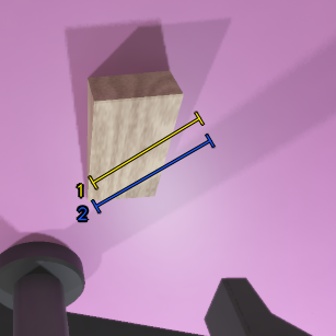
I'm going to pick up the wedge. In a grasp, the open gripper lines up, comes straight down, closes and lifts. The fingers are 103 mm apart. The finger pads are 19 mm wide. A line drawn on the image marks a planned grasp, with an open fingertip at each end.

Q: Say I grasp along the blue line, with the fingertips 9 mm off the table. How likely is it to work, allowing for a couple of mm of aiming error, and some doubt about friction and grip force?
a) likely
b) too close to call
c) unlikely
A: c
